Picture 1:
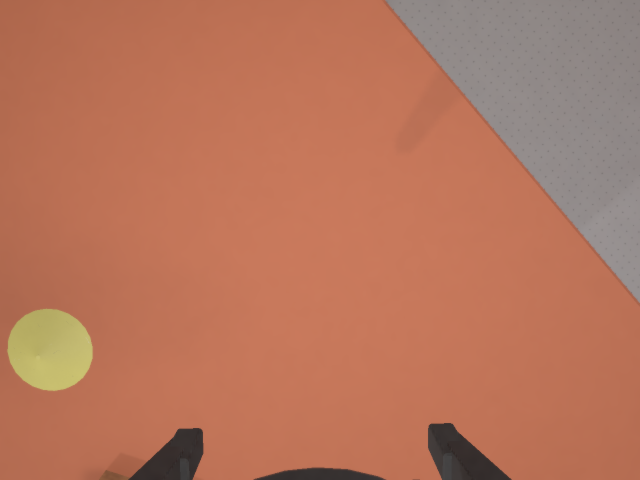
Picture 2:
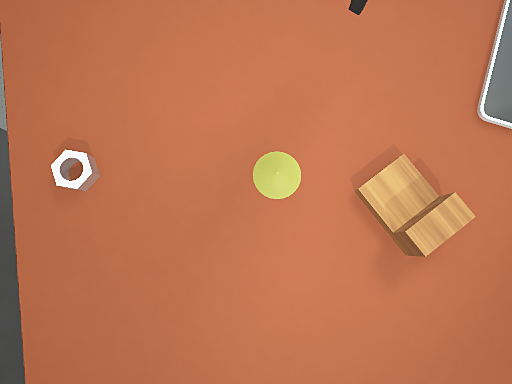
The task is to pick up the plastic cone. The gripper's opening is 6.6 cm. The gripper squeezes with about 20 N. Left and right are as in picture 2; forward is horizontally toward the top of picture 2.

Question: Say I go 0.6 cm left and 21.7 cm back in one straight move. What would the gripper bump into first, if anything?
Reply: Nothing
